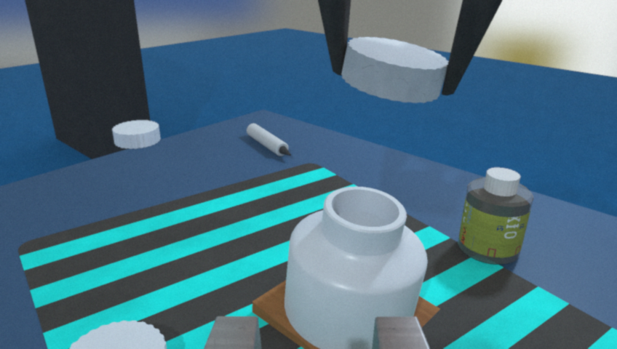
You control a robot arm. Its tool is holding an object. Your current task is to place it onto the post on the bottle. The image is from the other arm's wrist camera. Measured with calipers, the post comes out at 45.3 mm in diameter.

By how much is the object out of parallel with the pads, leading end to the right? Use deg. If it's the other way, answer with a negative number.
-4

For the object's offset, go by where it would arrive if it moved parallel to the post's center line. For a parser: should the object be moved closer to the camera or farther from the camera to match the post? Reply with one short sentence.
It should be moved closer to the camera.

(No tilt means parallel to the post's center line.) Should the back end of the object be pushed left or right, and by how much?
Left, 4°

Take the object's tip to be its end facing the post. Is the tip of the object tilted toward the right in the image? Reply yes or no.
no
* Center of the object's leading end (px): (390, 83)
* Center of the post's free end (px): (365, 207)
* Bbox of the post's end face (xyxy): [325, 186, 405, 230]
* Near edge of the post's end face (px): (361, 229)
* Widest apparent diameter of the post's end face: 80 px
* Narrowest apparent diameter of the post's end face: 42 px
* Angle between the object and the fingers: 17°
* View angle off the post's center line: 58°
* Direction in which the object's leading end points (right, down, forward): [-0.16, 0.85, 0.50]
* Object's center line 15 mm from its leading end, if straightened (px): (395, 54)
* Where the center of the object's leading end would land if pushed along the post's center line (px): (370, 188)
